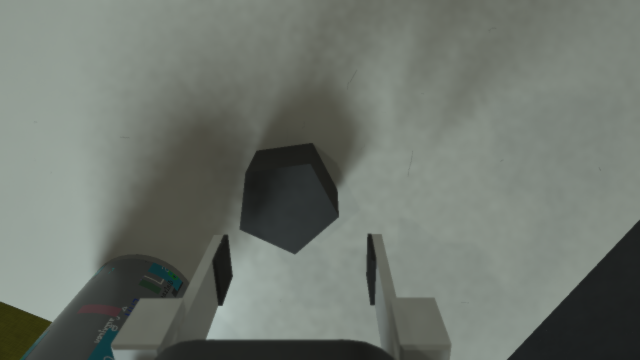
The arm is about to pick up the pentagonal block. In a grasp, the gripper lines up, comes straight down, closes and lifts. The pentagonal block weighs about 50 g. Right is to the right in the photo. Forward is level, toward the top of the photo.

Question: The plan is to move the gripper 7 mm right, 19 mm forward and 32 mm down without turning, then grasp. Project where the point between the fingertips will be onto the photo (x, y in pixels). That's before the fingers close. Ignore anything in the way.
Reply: (315, 189)

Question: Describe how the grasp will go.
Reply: A finger hits the pentagonal block on the way in.
